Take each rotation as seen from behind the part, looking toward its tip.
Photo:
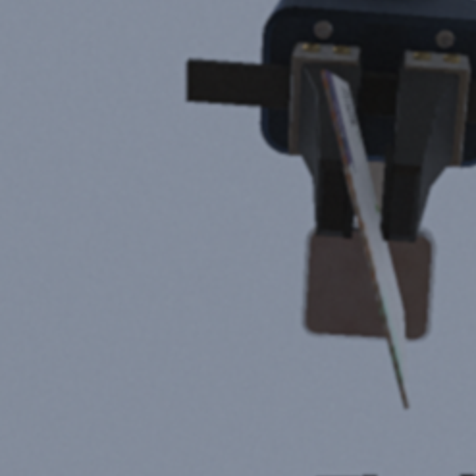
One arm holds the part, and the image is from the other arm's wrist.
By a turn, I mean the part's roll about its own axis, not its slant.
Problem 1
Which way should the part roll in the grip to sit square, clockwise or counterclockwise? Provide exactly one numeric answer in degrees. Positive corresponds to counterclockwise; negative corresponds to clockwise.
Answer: 18
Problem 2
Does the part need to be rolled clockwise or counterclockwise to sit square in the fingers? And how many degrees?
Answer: counterclockwise, 18 deg
